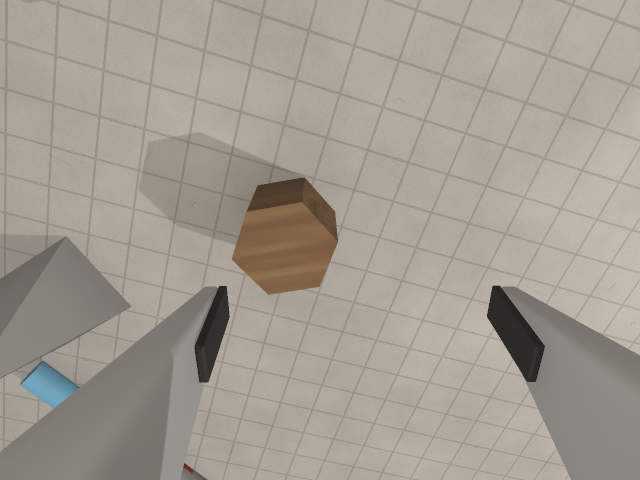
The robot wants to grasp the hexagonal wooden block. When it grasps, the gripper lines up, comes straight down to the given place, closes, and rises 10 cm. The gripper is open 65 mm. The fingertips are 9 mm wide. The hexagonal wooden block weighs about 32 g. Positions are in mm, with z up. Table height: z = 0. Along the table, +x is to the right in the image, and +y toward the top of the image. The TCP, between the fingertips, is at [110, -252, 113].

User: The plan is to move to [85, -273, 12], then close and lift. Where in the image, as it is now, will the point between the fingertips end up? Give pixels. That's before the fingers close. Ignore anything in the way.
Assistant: [285, 225]

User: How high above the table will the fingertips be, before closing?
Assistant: 12 mm

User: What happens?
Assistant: It's held firmly, and lifts cleanly.
